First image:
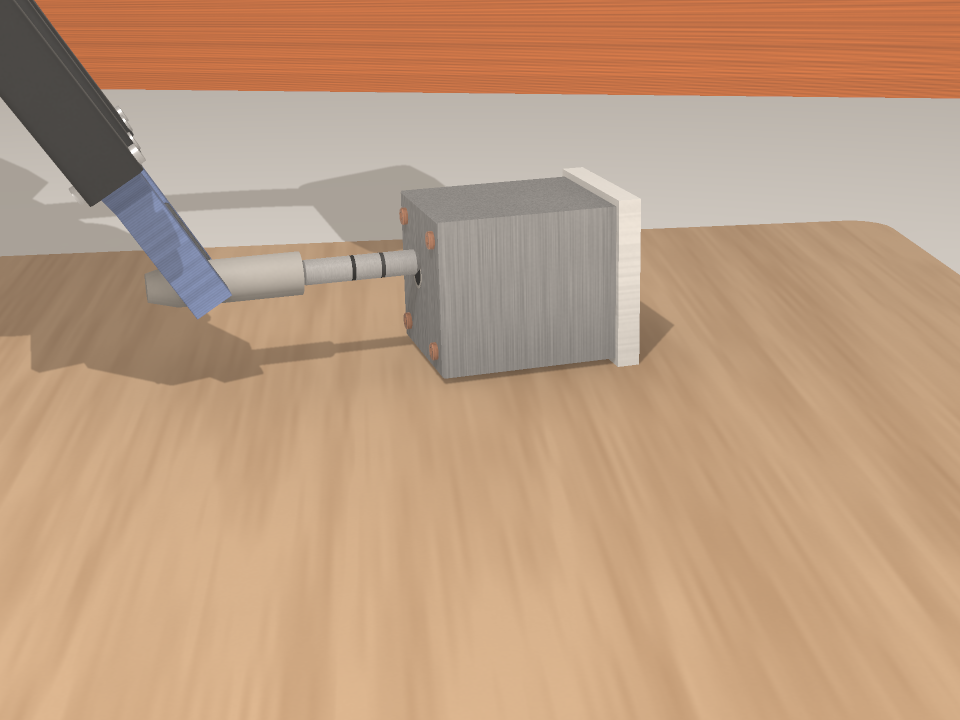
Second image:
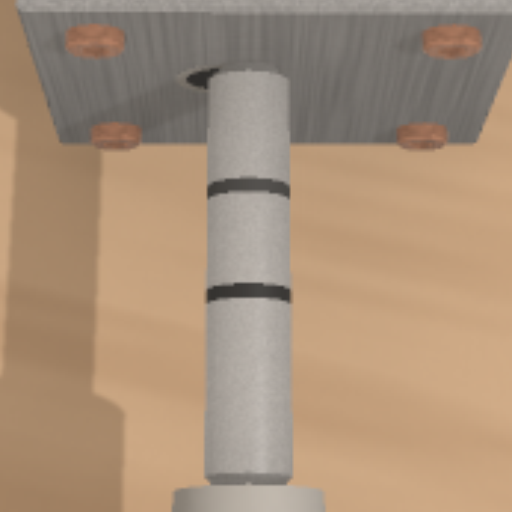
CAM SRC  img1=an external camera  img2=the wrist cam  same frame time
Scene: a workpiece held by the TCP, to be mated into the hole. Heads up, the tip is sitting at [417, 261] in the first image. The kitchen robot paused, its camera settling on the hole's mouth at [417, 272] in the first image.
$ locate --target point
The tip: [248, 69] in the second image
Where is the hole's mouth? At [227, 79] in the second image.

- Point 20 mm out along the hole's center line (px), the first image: [340, 280]
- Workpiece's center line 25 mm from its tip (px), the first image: [320, 271]
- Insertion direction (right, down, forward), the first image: [0.96, -0.11, 0.26]
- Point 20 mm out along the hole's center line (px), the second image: [226, 346]
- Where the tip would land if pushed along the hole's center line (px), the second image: [248, 67]
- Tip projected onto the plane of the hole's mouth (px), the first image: [418, 261]
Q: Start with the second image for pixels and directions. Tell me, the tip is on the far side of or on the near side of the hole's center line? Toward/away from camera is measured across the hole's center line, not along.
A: Near side
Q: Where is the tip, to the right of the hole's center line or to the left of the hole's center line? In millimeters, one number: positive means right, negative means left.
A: 1.6
